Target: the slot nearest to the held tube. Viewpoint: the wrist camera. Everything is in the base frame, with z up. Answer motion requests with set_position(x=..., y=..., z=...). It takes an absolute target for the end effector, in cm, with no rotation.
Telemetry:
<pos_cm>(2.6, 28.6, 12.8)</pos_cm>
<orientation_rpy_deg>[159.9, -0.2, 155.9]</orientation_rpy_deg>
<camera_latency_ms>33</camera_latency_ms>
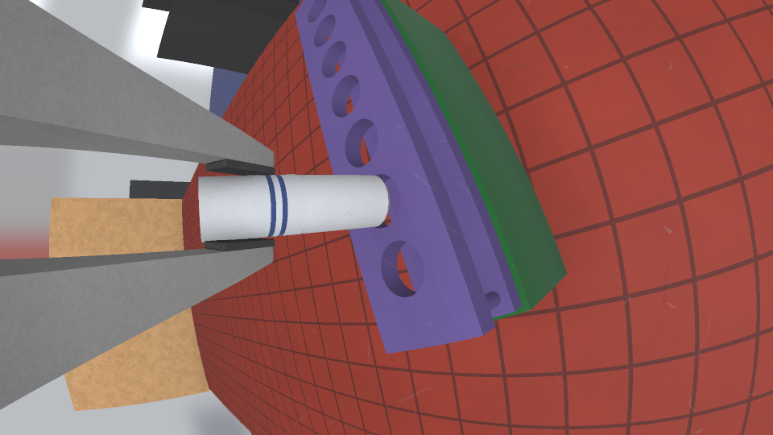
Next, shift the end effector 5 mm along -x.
set_position(x=2.1, y=28.6, z=12.8)
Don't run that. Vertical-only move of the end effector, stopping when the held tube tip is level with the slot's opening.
set_position(x=2.6, y=28.6, z=12.7)
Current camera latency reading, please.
33 ms
